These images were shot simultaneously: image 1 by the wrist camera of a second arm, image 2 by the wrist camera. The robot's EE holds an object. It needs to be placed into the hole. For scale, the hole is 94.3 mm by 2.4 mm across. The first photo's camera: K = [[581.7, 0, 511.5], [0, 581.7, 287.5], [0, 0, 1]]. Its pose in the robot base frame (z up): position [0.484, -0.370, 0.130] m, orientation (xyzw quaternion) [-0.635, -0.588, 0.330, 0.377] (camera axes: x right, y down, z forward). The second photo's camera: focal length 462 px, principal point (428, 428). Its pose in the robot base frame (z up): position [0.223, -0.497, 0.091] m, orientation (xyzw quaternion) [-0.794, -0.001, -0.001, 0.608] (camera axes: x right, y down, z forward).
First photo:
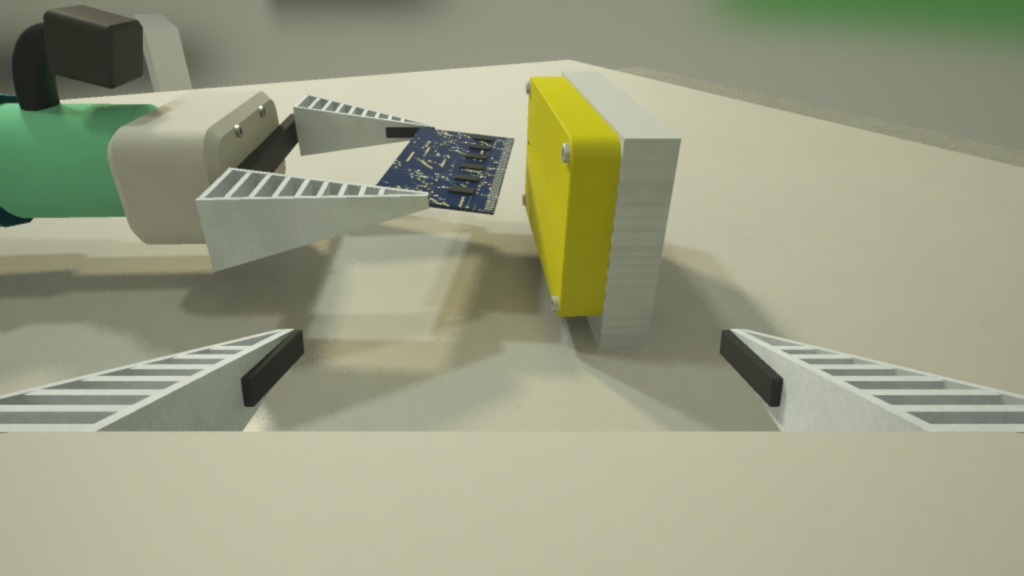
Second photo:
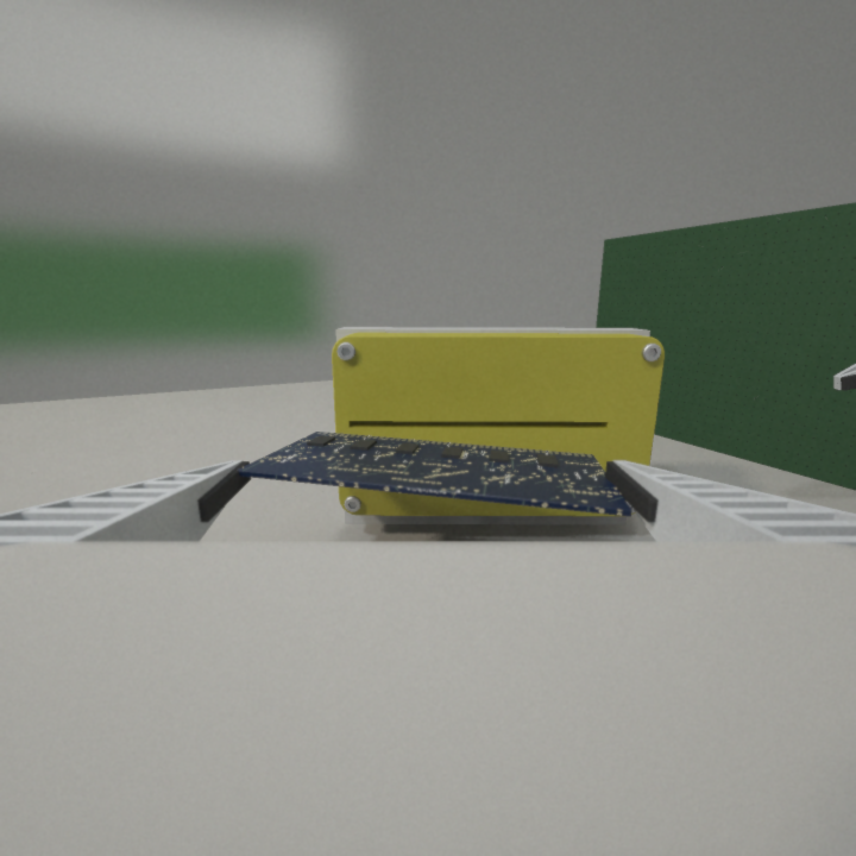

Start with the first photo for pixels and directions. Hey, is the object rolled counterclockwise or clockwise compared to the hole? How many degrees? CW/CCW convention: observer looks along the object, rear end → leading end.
2 deg clockwise
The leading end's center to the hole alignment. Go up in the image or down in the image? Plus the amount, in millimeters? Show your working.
Leading end at (505, 171), hole at (540, 172)
Gap along the axis ≈ 14.1 mm
Pushed straight in, it lands at (536, 170)
Its miss has a component of 1.3 px up in the image
Scale that way ≈ 2.29 px/mm
Offset = 1.3 / 2.29 = 0.6 mm
Answer: 0.6 mm down
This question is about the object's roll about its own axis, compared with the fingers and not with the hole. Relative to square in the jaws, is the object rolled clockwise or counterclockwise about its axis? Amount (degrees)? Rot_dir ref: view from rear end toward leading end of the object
3 deg clockwise
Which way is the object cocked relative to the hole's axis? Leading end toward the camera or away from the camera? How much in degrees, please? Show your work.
If it were straight, the object would be seen about 85° from end-on
It's seen about 94° from end-on
Its rear end leans 94 - 85 = 9° away from the camera, so its leading end points toward the camera
Answer: 9 deg toward
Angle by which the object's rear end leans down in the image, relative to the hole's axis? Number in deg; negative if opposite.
-7
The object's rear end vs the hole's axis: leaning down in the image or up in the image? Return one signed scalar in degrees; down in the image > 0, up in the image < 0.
-7
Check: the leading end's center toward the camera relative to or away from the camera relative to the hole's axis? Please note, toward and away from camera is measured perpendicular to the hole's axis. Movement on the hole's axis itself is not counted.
away
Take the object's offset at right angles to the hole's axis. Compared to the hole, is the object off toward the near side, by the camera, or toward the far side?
Toward the far side, 12.0 mm.
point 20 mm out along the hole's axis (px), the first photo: (494, 172)
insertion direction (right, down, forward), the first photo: [1.00, -0.02, 0.09]
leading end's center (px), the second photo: (448, 444)
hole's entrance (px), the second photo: (478, 424)
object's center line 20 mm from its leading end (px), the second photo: (439, 459)
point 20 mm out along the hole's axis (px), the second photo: (484, 440)
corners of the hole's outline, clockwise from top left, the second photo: (353, 421), (603, 421), (602, 428), (353, 427)
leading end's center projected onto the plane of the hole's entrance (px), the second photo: (446, 433)
